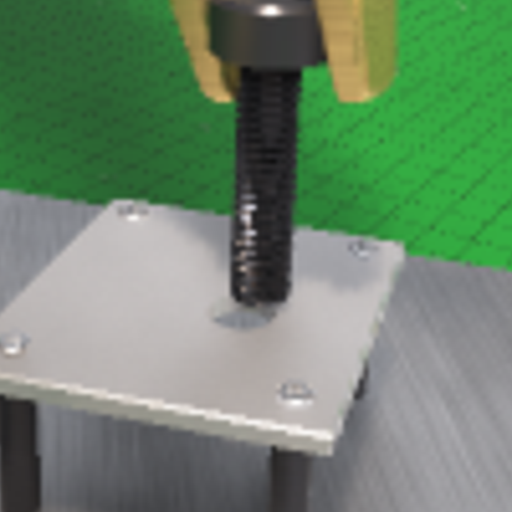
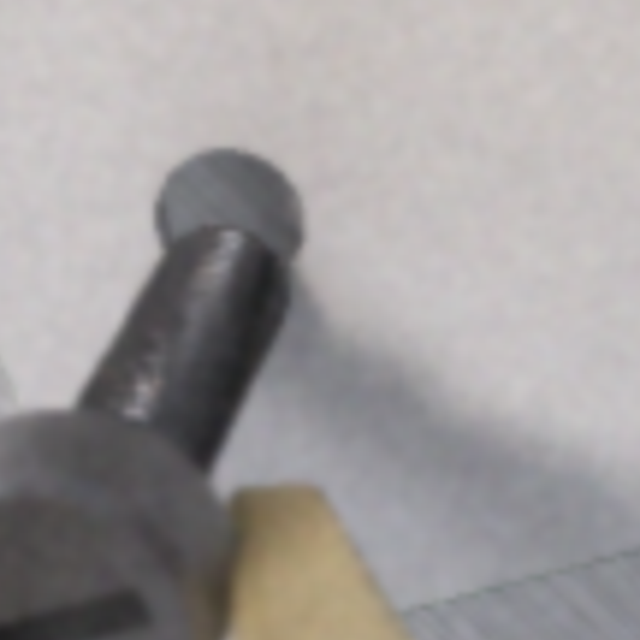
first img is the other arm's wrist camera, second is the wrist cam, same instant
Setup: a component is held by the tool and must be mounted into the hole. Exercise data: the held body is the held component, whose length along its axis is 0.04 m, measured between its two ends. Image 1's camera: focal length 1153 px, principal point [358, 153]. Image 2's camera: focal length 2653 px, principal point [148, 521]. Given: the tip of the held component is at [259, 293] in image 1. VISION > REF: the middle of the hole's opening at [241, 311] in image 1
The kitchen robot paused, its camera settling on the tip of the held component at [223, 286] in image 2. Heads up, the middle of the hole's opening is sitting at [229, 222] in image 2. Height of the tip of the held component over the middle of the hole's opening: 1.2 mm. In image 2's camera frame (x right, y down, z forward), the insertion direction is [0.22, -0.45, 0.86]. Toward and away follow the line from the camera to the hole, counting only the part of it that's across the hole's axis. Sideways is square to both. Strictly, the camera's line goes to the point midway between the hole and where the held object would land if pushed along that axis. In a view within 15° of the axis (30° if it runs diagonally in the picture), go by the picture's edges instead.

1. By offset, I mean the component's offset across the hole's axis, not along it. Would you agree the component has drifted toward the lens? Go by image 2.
No
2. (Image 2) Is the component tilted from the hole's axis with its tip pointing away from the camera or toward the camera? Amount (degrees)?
0°
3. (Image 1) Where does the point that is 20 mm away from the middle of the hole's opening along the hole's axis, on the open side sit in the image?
[247, 167]
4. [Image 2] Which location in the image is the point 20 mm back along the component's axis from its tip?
[143, 438]
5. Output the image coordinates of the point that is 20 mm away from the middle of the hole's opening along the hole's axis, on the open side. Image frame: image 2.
[150, 366]
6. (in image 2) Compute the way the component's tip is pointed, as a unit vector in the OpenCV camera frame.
[0.22, -0.45, 0.86]
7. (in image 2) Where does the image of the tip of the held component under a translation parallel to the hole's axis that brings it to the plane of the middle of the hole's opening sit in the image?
[227, 278]
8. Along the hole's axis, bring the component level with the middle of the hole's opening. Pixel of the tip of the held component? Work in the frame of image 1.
[259, 301]
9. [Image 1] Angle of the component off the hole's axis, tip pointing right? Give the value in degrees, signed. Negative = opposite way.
0
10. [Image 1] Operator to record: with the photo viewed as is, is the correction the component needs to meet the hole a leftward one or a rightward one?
Leftward
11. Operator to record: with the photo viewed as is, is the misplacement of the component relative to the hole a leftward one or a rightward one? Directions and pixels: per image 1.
Rightward
